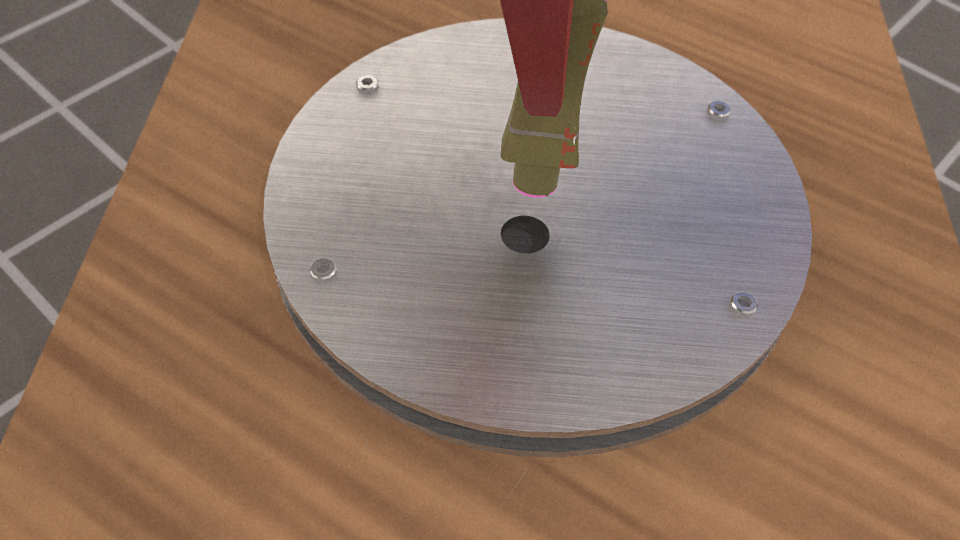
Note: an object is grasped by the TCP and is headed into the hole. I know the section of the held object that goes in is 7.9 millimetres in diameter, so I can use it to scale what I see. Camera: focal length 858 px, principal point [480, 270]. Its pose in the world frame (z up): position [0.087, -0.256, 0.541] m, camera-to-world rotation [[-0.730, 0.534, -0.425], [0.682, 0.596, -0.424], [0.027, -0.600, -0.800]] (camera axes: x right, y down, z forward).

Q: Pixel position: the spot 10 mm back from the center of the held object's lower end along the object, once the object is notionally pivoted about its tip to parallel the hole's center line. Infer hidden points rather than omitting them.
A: [539, 143]
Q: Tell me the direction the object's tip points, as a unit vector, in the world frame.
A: [0.18, 0.11, -0.98]
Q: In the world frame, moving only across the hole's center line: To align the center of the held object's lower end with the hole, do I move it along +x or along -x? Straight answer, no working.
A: +x
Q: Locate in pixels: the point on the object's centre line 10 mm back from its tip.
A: [542, 136]
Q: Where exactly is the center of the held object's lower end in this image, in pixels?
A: [534, 184]
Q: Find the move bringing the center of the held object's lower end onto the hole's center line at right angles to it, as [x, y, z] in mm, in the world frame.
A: [2.8, 1.5, 0.0]
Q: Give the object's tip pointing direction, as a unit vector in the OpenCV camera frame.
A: [-0.08, 0.75, 0.66]
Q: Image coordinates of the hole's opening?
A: [525, 234]
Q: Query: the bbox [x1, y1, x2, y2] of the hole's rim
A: [500, 215, 549, 253]
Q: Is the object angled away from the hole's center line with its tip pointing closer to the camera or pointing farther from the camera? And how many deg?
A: closer, 12 degrees
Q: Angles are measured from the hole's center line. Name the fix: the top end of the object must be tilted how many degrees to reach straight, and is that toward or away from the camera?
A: 12 degrees toward the camera
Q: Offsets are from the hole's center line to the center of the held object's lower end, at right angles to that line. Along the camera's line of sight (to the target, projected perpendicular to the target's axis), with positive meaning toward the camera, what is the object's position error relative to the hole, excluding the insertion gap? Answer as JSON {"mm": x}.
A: {"mm": -3}
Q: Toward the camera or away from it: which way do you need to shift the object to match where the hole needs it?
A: Toward
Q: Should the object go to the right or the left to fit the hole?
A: It should go to the left.
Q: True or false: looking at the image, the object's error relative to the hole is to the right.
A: True
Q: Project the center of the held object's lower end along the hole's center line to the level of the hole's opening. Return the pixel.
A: [530, 221]
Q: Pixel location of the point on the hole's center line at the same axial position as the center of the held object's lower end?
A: [529, 197]
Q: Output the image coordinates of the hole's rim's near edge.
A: [523, 253]
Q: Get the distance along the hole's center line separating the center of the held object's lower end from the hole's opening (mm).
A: 10 mm
